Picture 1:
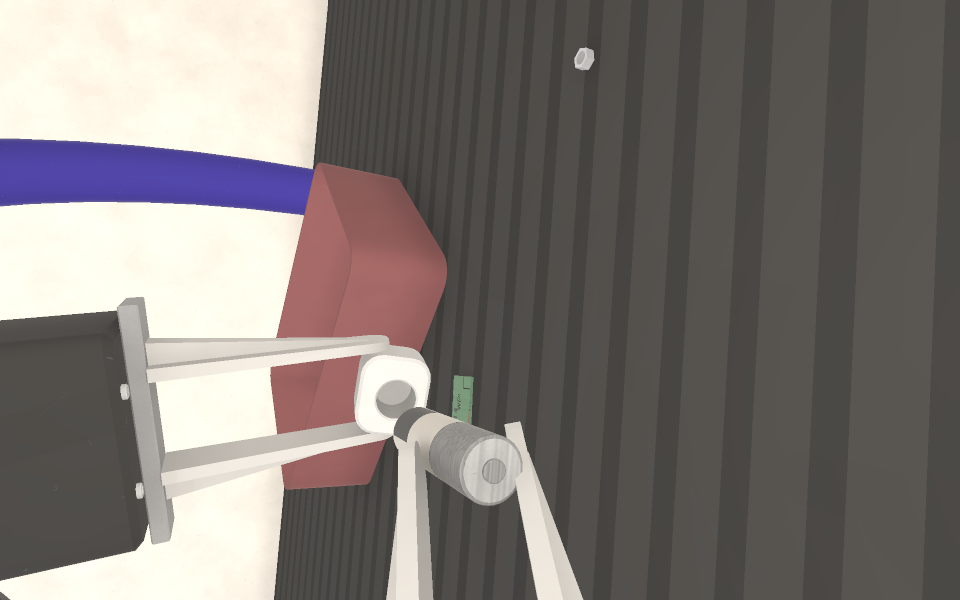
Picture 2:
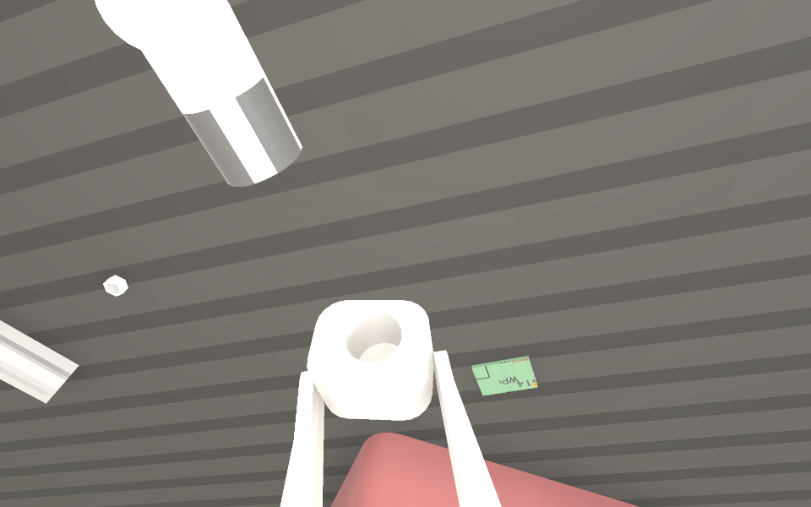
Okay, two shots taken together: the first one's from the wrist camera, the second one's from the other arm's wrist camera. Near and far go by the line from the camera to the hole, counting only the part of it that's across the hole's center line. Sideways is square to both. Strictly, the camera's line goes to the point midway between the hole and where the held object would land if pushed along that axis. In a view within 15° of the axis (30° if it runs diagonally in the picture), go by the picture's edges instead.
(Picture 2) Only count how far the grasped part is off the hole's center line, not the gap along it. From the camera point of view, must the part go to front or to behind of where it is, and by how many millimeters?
To front, 4 mm
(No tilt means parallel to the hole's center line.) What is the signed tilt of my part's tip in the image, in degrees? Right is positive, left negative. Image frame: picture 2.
8°
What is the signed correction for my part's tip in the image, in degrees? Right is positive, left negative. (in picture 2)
-8°
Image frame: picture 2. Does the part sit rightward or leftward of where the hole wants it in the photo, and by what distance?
Leftward, 9 mm
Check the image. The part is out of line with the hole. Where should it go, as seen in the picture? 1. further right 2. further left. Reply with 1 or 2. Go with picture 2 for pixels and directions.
1
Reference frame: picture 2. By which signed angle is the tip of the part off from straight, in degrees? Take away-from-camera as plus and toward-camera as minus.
-14°
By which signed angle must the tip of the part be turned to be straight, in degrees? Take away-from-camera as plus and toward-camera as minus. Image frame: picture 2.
+14°
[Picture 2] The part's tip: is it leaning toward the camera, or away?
toward
